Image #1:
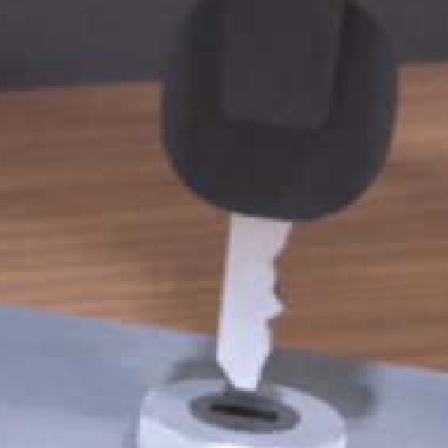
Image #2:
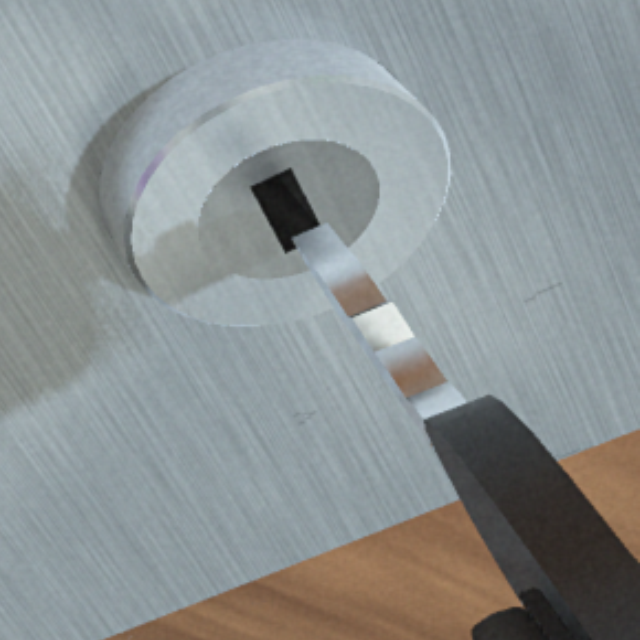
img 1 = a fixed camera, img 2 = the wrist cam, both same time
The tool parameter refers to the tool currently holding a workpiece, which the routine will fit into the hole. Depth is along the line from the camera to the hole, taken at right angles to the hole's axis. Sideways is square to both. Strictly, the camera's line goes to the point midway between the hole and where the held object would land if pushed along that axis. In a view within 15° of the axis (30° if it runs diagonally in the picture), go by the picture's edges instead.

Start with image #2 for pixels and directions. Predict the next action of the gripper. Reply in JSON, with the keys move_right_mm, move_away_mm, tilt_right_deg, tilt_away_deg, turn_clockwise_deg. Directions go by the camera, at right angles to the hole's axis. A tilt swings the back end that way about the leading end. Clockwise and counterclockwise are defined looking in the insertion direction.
{"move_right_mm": -0.2, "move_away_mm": -0.1, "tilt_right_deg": 2, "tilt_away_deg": 0, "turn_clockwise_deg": 0}
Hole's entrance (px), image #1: (244, 412)
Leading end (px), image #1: (246, 385)
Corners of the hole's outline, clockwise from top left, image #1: (214, 403), (279, 413), (275, 422), (208, 411)
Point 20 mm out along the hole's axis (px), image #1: (263, 245)
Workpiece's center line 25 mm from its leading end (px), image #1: (270, 171)
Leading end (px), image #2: (314, 240)
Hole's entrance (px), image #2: (287, 211)
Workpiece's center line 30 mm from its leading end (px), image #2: (589, 615)
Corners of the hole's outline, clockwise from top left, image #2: (249, 186), (290, 166), (325, 234), (285, 253)
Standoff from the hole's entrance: 3.4 mm
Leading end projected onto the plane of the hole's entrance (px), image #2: (290, 210)
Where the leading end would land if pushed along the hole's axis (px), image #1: (243, 413)
